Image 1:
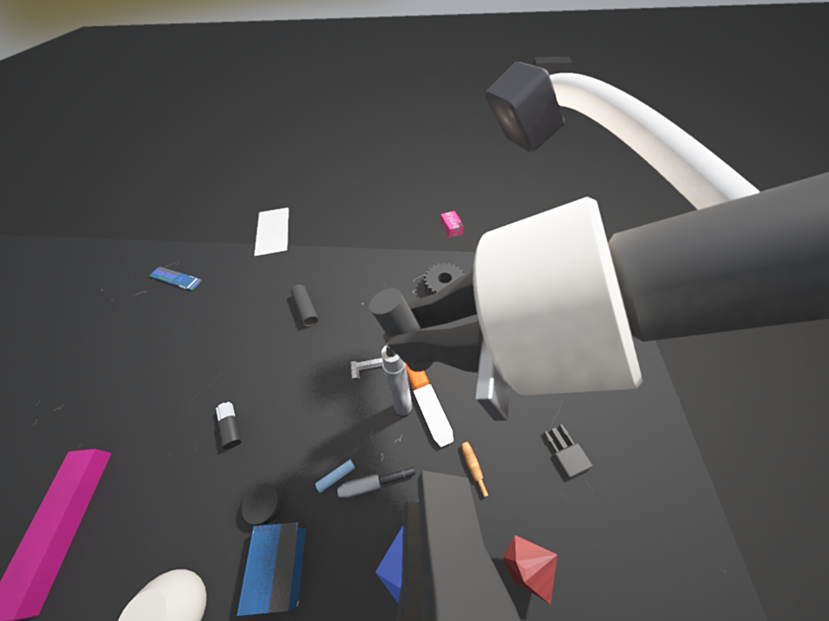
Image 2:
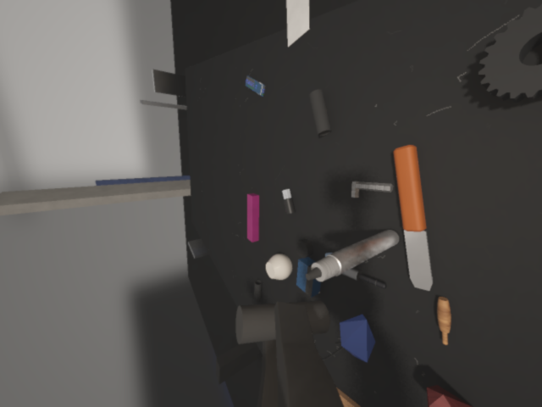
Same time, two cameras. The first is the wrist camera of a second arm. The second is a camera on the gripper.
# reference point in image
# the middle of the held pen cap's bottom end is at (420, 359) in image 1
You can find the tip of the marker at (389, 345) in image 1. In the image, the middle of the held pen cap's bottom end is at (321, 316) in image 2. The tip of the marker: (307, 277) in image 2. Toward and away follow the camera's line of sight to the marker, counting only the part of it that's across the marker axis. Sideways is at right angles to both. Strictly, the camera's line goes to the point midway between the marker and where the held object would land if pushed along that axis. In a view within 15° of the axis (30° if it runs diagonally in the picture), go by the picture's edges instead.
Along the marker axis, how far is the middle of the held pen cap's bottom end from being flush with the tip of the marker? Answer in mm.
5 mm
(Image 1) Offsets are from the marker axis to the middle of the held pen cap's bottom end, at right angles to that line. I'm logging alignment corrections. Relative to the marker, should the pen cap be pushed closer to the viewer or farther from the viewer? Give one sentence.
It should be pushed farther from the viewer.
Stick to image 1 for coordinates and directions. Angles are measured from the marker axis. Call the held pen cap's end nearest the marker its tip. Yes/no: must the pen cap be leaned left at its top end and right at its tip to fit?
no
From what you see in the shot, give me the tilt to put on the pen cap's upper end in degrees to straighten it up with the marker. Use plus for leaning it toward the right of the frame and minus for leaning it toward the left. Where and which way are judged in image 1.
16°
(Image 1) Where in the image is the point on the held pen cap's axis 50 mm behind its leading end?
(387, 303)
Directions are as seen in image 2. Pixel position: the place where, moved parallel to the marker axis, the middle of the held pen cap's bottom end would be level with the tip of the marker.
(326, 312)
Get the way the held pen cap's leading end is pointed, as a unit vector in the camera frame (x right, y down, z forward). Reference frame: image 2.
[0.93, 0.12, 0.34]
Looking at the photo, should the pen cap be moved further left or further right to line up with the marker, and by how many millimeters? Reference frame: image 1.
Further left, 18 mm
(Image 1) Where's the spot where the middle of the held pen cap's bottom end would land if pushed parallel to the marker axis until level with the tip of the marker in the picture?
(421, 363)
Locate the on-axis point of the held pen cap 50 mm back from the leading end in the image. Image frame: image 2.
(242, 323)
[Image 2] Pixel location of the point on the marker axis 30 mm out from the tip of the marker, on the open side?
(272, 294)
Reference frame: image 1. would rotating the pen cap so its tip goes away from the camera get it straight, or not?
yes
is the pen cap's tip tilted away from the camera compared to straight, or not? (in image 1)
no
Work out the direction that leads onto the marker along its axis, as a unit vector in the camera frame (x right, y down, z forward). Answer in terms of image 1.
[0.04, 0.59, 0.80]
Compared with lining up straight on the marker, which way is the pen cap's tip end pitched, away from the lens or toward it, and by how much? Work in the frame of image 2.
Toward the lens, 2°
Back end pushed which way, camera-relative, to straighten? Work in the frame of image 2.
Toward the camera.
